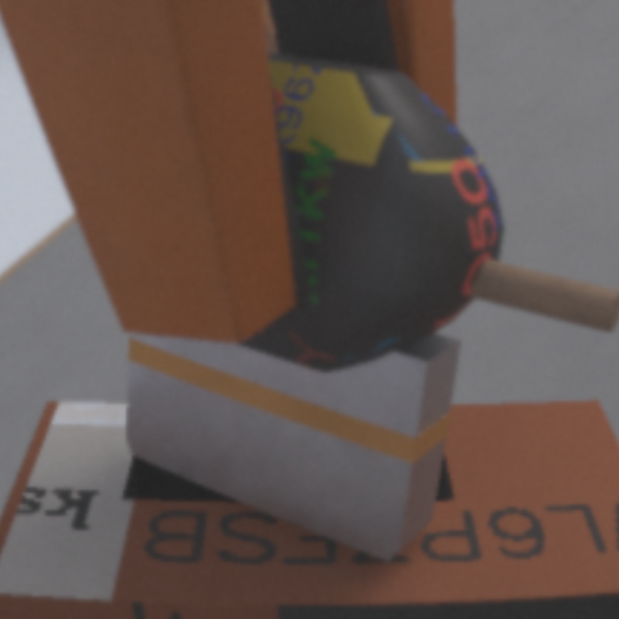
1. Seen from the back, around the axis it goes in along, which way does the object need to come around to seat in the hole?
Counterclockwise
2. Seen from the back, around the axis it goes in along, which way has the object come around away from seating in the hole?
Clockwise
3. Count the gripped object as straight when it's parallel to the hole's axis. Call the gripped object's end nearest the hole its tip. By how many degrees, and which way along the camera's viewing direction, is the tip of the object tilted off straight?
7.7° toward the camera
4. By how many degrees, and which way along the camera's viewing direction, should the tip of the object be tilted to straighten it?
7.7° away from the camera
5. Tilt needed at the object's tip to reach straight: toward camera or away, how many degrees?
Away, 7.7°
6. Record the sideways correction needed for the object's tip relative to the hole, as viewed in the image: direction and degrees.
Right, 5.7°
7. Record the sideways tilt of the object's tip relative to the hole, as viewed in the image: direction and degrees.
Left, 5.7°
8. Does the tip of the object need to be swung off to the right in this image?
Yes.
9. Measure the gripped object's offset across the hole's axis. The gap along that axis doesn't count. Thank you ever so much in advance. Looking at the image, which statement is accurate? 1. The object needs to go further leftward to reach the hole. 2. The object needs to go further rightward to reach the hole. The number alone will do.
2
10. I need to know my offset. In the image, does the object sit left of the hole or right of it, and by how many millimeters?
Left of it, 1.5 mm
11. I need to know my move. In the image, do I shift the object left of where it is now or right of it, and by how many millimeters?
Right of it, 1.5 mm
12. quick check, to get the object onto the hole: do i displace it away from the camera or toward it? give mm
away from the camera, 2.9 mm
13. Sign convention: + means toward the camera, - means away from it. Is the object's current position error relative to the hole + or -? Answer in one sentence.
The error is +.
